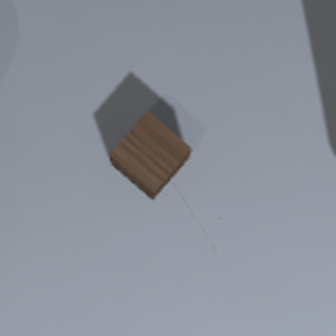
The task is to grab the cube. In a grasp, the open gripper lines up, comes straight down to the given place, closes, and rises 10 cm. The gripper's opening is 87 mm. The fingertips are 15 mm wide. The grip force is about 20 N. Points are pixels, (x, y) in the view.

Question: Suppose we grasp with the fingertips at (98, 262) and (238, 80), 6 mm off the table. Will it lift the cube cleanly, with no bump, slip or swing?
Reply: Yes
